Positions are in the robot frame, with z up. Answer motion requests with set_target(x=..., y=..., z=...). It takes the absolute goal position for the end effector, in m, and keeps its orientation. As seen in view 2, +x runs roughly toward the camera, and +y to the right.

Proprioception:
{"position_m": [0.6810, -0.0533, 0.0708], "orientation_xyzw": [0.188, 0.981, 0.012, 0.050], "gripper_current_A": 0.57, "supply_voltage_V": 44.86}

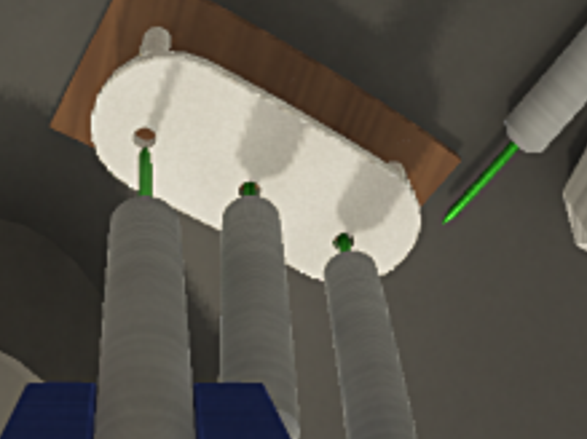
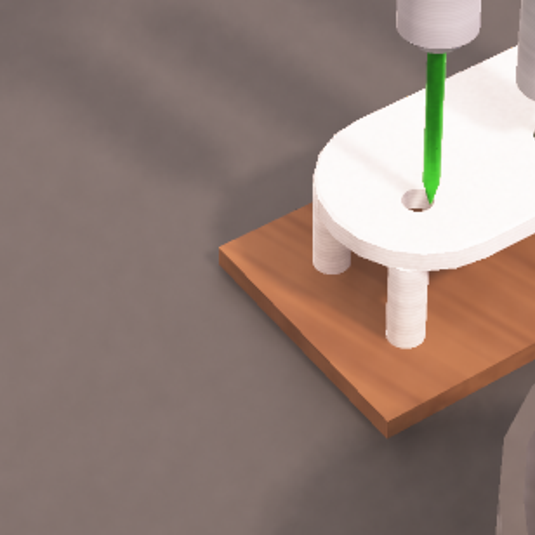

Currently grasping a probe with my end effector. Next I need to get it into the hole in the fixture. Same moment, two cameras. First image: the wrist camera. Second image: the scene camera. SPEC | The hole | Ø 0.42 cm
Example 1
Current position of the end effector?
[0.6810, -0.0533, 0.0708]
